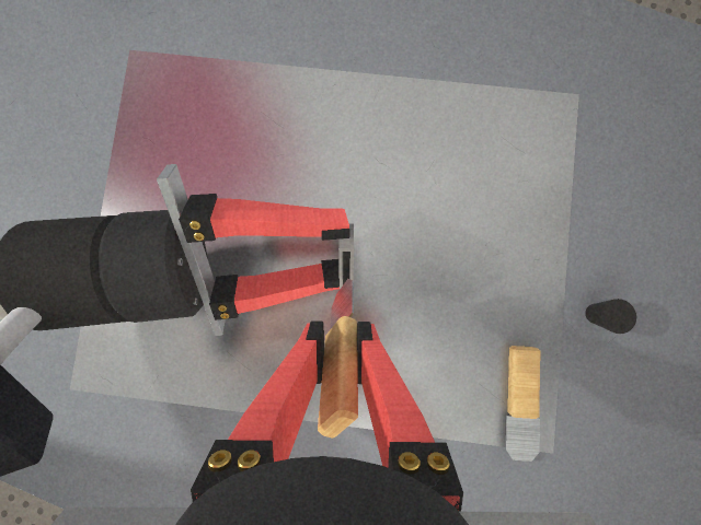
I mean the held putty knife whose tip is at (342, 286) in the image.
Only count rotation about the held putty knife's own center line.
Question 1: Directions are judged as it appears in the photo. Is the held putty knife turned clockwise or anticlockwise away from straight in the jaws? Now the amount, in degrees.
Clockwise, 29°
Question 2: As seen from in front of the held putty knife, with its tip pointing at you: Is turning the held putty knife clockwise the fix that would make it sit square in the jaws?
Yes
